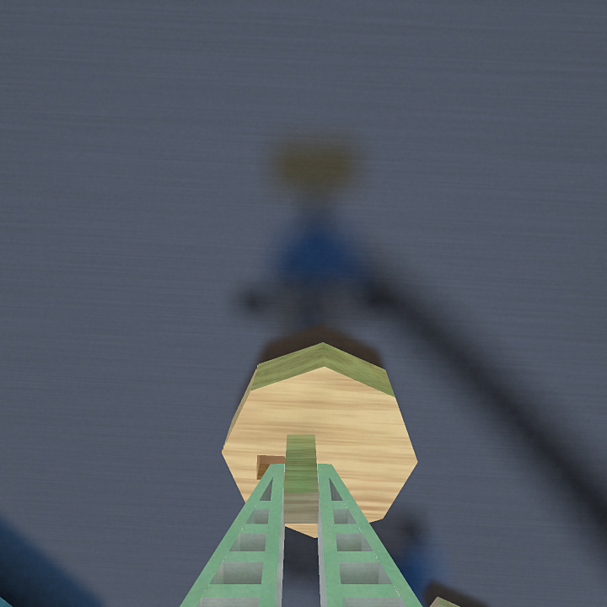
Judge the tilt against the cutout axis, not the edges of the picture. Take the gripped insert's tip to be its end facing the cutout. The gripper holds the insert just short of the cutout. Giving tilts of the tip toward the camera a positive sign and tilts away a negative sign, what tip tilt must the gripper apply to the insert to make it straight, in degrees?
+4.3°
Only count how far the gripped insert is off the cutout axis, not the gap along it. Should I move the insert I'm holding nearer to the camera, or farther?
I should move it farther.
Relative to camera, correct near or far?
Far
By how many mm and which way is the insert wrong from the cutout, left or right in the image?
9 mm right
